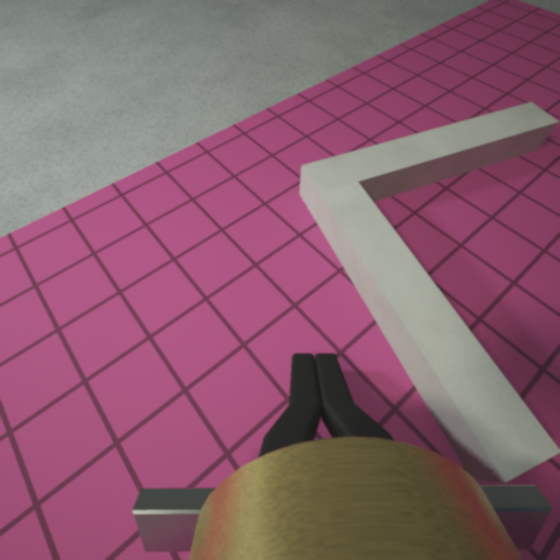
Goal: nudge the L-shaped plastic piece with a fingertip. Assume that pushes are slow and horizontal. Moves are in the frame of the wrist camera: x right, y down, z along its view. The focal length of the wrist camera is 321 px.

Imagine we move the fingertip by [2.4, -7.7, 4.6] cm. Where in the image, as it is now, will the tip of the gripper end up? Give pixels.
[347, 205]

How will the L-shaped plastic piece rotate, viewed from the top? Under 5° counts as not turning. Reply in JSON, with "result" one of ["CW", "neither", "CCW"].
{"result": "CW"}

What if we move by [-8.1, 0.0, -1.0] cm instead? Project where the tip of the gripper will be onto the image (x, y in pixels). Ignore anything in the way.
[107, 369]
